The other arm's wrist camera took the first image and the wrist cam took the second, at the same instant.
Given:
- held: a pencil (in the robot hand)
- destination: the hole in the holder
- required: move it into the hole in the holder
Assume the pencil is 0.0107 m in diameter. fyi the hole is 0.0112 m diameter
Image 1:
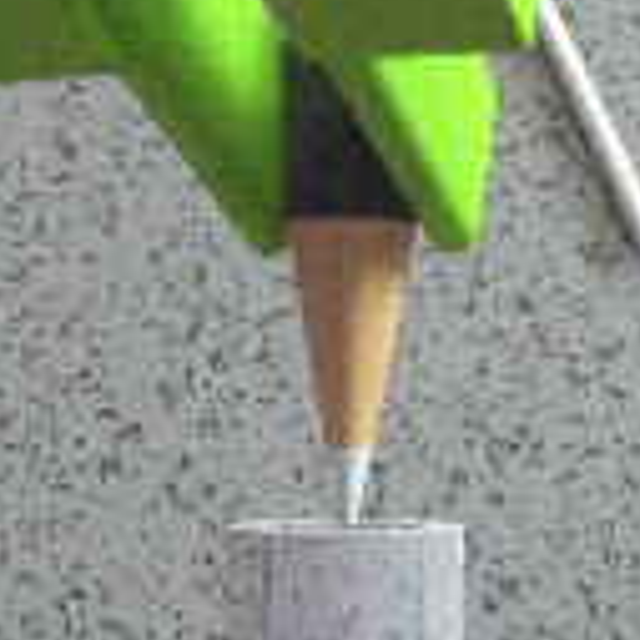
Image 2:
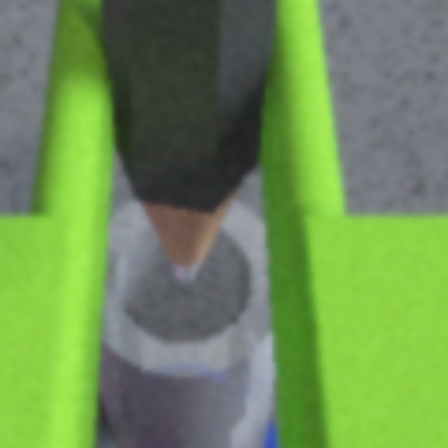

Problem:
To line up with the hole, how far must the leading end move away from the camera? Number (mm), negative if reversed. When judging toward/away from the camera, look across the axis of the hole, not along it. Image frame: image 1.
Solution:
-0.1
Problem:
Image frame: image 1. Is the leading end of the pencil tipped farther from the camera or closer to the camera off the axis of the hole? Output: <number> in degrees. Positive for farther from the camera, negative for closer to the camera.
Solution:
0
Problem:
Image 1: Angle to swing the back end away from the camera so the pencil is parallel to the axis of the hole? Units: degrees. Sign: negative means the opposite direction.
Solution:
0
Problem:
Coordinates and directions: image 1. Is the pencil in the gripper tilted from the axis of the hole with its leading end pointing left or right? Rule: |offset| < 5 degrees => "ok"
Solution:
ok
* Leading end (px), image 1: (347,523)
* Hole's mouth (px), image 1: (344,525)
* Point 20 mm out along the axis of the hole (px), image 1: (347,239)
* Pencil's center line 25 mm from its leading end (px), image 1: (351,166)
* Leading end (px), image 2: (185,276)
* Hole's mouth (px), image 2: (184,279)
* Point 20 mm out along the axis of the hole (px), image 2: (183,161)
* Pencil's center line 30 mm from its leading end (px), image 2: (186,81)
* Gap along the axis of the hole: 0.2 mm
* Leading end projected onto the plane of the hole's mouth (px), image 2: (185,277)
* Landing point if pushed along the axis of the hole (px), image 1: (347,525)
